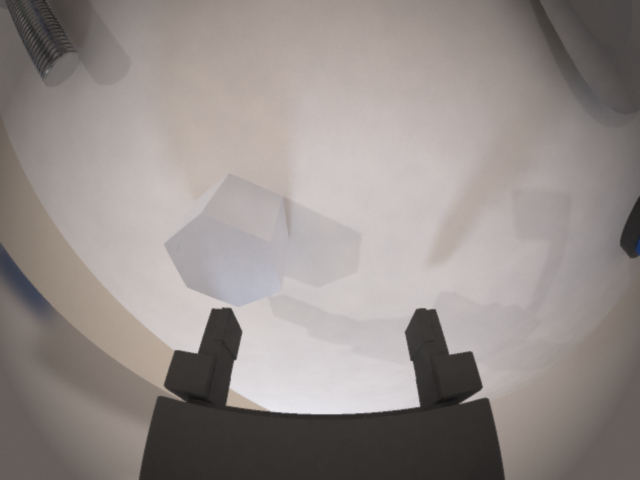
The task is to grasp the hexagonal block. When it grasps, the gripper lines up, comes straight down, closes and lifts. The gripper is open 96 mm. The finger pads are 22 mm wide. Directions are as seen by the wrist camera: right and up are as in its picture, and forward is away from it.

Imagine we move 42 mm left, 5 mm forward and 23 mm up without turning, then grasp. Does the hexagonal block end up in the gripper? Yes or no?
No

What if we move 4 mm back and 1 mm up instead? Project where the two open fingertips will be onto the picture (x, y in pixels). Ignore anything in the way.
[235, 321] and [412, 321]
